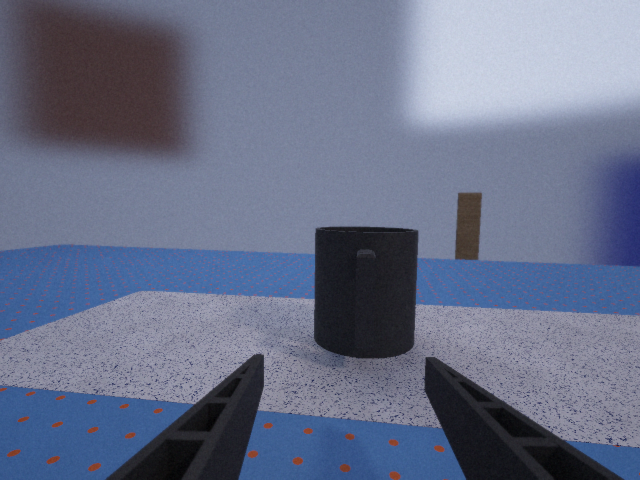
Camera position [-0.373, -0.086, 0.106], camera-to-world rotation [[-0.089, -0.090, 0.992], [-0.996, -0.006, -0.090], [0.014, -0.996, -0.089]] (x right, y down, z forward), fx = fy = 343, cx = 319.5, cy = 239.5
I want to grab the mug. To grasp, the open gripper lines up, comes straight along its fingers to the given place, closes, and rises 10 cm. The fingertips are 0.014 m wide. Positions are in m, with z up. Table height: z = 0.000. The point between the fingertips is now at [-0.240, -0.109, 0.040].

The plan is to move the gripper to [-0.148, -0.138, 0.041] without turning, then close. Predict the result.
It's held firmly, and lifts cleanly.

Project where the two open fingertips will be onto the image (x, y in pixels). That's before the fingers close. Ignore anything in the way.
[317, 305] and [413, 307]

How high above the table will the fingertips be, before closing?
0.041 m

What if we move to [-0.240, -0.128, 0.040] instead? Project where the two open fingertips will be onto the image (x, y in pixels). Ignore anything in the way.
[310, 369] and [469, 372]

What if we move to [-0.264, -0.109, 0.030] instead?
[260, 432] and [453, 435]
